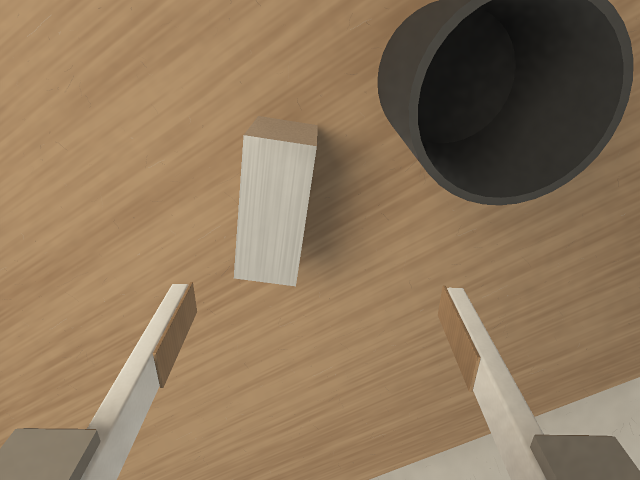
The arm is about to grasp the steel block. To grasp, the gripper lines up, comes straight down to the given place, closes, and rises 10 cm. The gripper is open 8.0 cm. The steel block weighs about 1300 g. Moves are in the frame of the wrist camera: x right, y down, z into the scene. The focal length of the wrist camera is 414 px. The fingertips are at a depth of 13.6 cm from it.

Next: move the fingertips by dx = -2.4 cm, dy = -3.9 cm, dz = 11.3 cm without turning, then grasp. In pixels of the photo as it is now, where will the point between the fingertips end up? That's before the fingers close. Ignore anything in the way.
(278, 206)

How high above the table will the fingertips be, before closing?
3.3 cm

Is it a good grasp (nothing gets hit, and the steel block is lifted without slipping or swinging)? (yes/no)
yes

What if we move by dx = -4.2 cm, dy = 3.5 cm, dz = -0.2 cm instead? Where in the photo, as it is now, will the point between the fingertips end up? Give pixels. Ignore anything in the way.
(186, 407)

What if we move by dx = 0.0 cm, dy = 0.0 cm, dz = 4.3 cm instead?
(318, 284)

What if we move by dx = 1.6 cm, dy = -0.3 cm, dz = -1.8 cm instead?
(373, 298)

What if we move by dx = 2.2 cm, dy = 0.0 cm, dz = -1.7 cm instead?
(393, 306)
